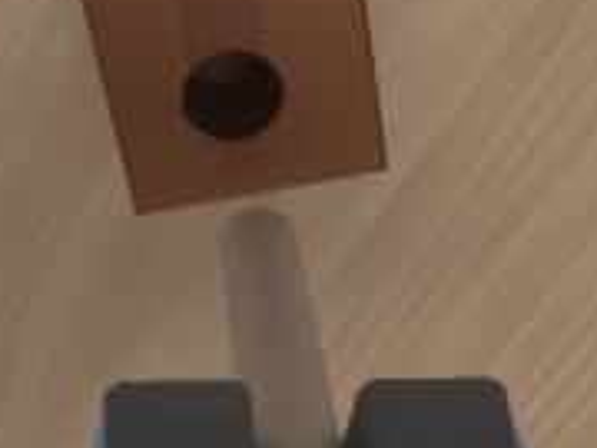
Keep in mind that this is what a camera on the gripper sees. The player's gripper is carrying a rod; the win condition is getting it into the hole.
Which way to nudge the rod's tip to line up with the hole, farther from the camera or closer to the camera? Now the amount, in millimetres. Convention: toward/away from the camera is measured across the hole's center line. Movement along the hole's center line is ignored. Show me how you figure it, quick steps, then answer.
Tip at (257, 236), hole at (232, 98)
Gap along the axis ≈ 7.4 mm
Pushed straight in, it lands at (250, 194)
Its miss has a component of 98.3 px farther from the camera
Scale that way ≈ 8.95 px/mm
Offset = 98.3 / 8.95 = 11.0 mm
Answer: Closer, 11.0 mm

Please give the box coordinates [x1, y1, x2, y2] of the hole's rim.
[182, 52, 283, 141]

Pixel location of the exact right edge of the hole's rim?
(283, 89)

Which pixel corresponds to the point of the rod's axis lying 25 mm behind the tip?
(287, 417)

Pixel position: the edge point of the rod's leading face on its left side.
(227, 241)

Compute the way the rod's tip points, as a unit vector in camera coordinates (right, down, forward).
[0.01, -0.51, 0.86]

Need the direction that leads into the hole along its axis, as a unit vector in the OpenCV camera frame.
[0.01, -0.51, 0.86]

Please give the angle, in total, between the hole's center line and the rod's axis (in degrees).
0°
